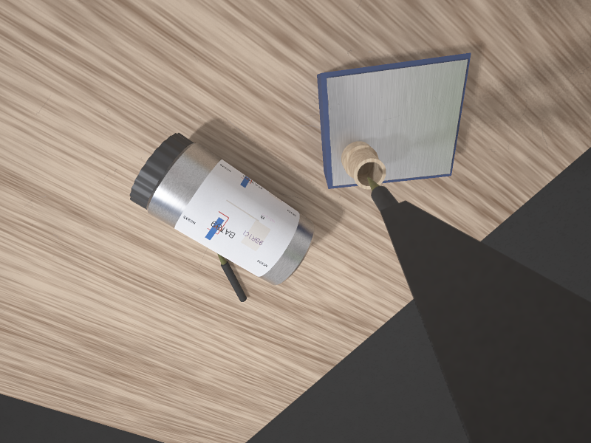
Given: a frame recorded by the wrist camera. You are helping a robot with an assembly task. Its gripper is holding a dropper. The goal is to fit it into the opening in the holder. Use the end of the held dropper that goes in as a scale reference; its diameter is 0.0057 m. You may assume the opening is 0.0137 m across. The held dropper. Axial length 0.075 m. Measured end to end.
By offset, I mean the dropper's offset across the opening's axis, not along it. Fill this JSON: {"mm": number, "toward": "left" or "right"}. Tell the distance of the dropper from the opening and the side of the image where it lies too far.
{"mm": 2, "toward": "left"}
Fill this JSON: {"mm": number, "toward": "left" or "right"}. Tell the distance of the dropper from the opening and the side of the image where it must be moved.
{"mm": 2, "toward": "right"}
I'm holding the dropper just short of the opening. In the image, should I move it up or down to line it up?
up
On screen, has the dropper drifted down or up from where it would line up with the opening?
Down
